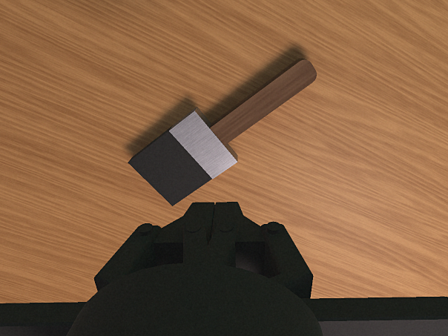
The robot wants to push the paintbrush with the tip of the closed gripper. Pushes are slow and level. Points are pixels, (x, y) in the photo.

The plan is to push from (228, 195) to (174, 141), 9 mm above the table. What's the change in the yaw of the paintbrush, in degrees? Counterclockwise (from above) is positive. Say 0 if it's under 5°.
-34
